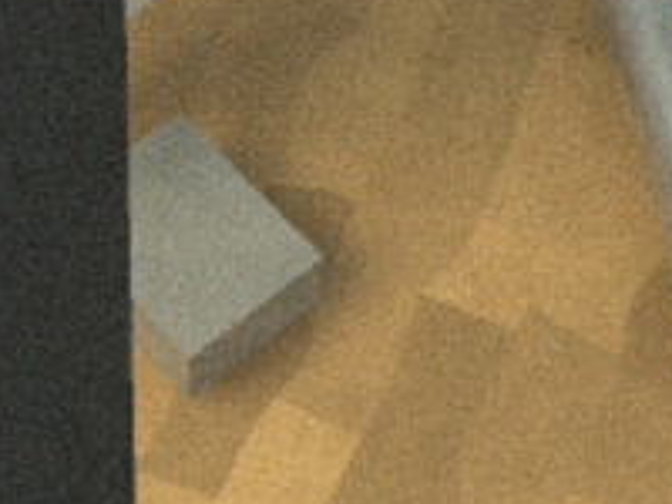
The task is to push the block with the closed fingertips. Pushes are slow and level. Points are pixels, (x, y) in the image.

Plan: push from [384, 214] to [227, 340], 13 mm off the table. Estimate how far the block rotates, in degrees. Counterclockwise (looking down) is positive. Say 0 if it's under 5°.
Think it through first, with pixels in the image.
In the image, it goes mostly left.
The center of mass is at [184, 255].
The push's line passes below the center of mass.
Pushing left, below the center of mass, turns it clockwise.
Answer: -44
